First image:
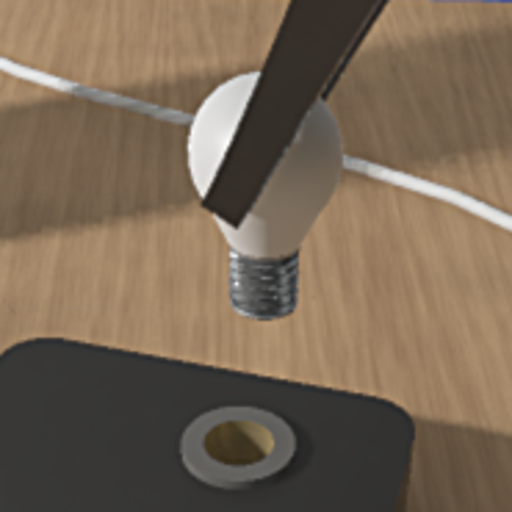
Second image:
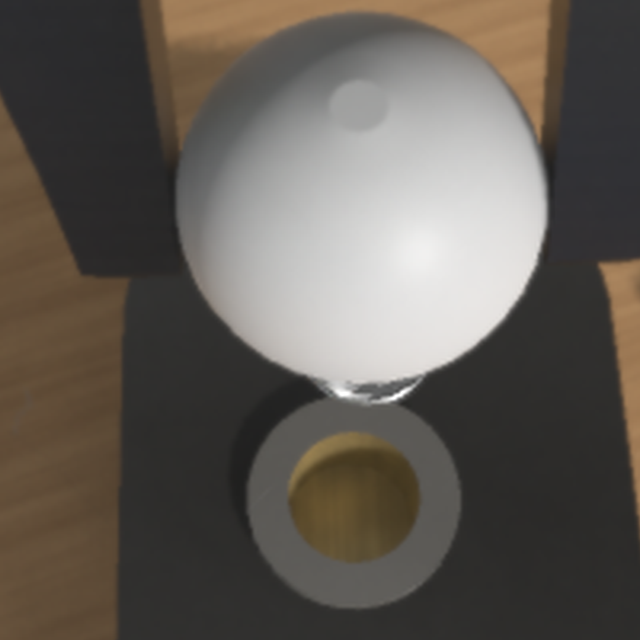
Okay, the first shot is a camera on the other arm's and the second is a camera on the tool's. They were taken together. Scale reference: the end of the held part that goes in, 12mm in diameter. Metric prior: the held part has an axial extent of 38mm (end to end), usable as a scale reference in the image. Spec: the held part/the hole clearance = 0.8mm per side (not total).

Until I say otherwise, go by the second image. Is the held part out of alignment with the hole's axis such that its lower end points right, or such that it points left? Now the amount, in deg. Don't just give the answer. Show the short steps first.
Lower end at (366, 339)
30 mm back along its center line: (361, 172)
If it were straight, that would be at (392, 171)
The difference has a component of 30.7 px left
At about 15.94 px/mm, that's 30.7 / 15.94 = 1.9 mm
Its rear end leans asin(1.9 / 30) = 4° that way, so its lower end points right
Answer: 4 degrees right
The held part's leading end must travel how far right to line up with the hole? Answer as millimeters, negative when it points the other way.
1.4
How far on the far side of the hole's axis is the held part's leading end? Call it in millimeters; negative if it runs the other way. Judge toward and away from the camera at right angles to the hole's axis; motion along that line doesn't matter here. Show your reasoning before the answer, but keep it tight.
The second image: lower end at (366, 339), hole at (354, 496)
The first image: lower end at (263, 304), hole at (238, 442)
Let g be the gap along the axis, d the offset away from the second image's camera, and s the offset to the right in the second image
s ≈ -1.4 mm
In the second image it looks 12.6 mm out along the axis: 0.25 g + 0.97 d + 0.02 s = 12.6
In the first image it looks 23.6 mm out along the axis: 0.75 g - 0.33 d - 0.57 s = 23.6
Solving: g = 32.5 mm, d = 4.7 mm
Answer: 4.7
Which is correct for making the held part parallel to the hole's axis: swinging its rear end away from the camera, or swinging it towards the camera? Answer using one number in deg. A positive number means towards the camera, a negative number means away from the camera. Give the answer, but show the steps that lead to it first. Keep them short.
If it were straight, the held part would be seen about 21° from end-on
It's seen about 20° from end-on
Its rear end leans 21 - 20 = 1° towards the camera, so its lower end points away from the camera
Answer: -1
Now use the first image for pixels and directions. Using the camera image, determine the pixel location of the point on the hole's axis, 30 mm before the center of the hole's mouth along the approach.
(235, 311)
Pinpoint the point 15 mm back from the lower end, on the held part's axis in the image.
(265, 223)
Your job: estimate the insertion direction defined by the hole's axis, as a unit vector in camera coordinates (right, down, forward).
[-0.06, 0.70, 0.71]
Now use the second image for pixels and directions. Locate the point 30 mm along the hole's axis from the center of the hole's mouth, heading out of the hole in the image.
(371, 405)
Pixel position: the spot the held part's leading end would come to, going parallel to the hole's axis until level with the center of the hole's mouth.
(349, 450)
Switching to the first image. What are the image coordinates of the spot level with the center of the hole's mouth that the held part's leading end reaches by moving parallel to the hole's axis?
(263, 446)
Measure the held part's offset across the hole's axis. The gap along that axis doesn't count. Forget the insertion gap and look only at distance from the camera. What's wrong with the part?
Too close to the camera.
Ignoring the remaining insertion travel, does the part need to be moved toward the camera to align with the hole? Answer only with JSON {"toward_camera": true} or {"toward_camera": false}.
{"toward_camera": false}
